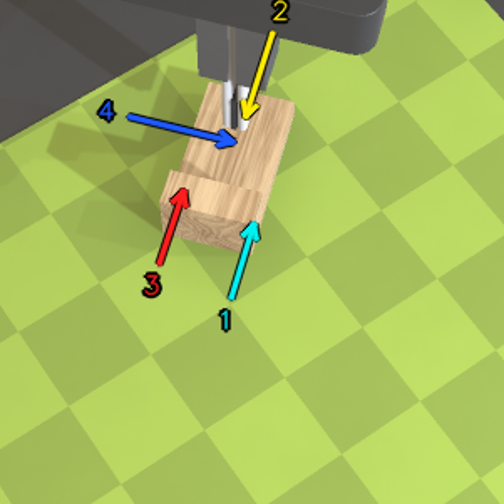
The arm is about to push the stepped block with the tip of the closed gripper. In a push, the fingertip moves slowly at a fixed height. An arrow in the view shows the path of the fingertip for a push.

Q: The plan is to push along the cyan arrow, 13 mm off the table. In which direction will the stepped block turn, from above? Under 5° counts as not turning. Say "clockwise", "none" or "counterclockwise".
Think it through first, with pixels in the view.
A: The push goes from (231, 297) to (253, 224).
In the view, it goes mostly up.
The center of mass is at (225, 177).
The push's line passes right of the center of mass.
Pushing up, right of the center of mass, turns it counterclockwise.
Answer: counterclockwise
